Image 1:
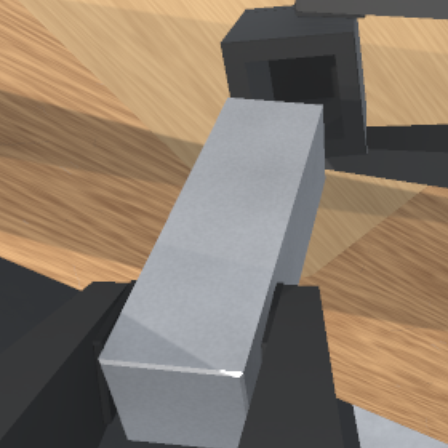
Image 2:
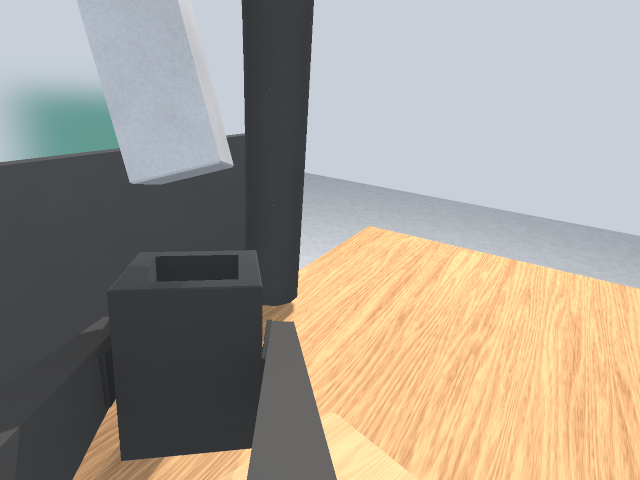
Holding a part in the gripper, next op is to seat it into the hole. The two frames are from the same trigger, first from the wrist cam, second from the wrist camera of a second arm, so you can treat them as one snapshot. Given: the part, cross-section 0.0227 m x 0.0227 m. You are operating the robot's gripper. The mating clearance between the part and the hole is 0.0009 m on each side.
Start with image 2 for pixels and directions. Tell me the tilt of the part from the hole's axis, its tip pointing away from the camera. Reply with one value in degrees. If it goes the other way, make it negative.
-10
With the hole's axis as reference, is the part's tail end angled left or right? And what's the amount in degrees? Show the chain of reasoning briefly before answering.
Tip at [187, 174]
30 mm back along its center line: [156, 62]
If it were straight, that would be at [182, 56]
The difference has a component of 27.3 px left
At about 4.08 px/mm, that's 27.3 / 4.08 = 6.7 mm
Its tail end leans asin(6.7 / 30) = 13° that way, so its tip points right
Final answer: left, 13°
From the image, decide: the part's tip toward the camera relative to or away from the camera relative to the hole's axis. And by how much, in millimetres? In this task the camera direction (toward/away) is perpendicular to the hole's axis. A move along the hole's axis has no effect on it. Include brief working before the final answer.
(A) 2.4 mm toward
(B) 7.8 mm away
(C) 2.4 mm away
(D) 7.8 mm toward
Image 2: tip at [187, 174], hole at [193, 266]
Image 1: tip at [278, 138], hole at [296, 101]
Let g be the gap along the axis, d the offset away from image 2's camera, and s the offset to the right in image 2
s ≈ -0.9 mm
In image 2 it looks 25.0 mm out along the axis: 0.96 g + 0.28 d = 25.0
In image 1 it looks -1.7 mm across the axis (right is positive): -0.88 d - 0.47 s = -1.7
Solving: g = 25.3 mm, d = 2.4 mm
Final answer: C
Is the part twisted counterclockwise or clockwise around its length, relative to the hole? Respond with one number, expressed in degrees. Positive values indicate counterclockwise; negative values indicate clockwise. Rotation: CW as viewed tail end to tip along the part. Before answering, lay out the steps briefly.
Across its tip, its midline runs from [148, 184] to [226, 165]
Matched to the hole, that would run from [146, 184] to [226, 165]
So it's rolled about 7° clockwise
Final answer: -7
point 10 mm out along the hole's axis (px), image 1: [293, 113]
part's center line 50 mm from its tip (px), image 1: [223, 291]
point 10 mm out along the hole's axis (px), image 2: [192, 231]
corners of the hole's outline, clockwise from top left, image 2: [155, 256], [238, 254], [238, 279], [138, 282]
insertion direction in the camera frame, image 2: [-0.03, 0.97, 0.22]
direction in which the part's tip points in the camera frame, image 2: [0.23, 0.96, 0.12]
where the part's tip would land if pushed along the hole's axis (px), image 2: [190, 264]
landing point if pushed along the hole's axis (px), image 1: [288, 105]
